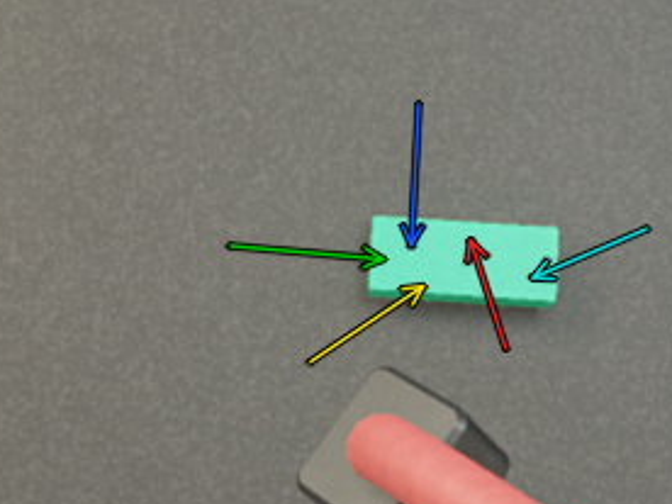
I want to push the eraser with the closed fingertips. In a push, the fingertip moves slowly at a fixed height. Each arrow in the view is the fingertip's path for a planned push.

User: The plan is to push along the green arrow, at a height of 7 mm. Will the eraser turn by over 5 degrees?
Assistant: No
